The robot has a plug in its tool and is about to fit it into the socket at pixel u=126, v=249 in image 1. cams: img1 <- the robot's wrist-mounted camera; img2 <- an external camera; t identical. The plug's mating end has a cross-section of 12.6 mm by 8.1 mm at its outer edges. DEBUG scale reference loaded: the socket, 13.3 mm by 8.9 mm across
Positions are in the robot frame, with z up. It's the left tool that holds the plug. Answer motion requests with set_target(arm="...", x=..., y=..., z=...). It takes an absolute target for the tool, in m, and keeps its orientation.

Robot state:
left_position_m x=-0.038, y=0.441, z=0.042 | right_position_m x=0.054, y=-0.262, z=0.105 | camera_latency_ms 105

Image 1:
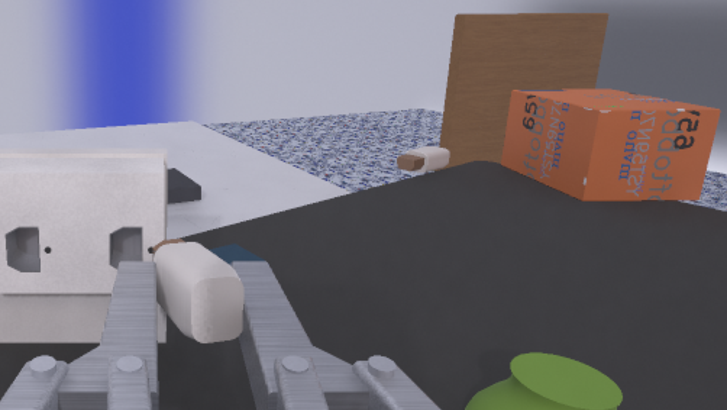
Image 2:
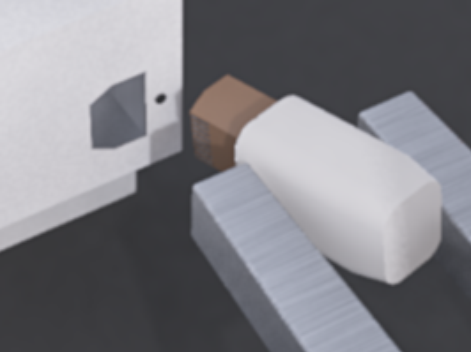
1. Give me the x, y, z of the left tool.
x=-0.038, y=0.441, z=0.042
